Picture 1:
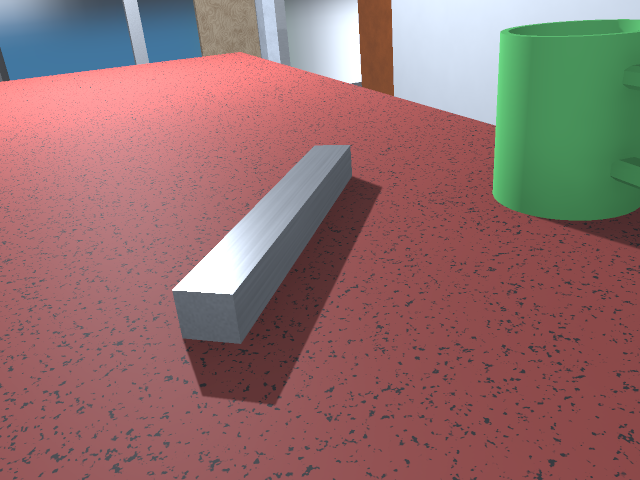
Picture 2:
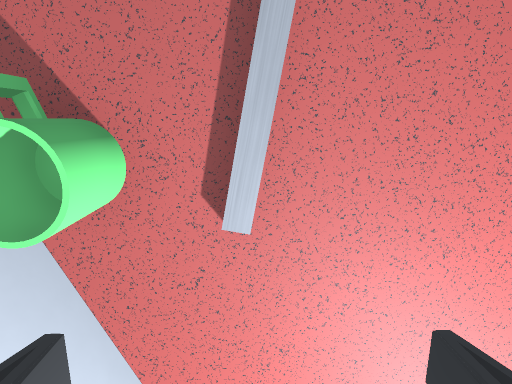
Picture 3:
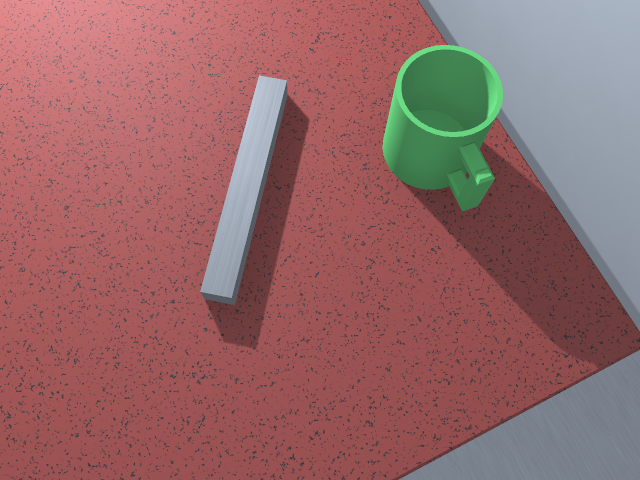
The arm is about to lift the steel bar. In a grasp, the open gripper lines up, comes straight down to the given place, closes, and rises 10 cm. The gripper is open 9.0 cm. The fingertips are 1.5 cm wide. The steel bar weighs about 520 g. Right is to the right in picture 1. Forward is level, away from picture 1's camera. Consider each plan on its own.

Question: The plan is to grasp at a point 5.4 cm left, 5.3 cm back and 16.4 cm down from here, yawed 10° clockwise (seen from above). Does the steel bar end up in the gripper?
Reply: No.

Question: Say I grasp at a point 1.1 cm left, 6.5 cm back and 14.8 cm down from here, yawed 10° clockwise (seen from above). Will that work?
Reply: No

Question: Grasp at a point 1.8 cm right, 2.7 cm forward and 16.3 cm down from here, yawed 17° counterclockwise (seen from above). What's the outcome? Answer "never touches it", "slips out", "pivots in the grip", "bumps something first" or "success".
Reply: slips out

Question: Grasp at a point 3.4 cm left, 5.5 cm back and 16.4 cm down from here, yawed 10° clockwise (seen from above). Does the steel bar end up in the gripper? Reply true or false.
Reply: true

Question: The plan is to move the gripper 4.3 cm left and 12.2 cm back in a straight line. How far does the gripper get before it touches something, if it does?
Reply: All the way

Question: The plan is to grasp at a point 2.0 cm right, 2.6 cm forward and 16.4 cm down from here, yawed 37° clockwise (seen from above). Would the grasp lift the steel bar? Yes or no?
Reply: No
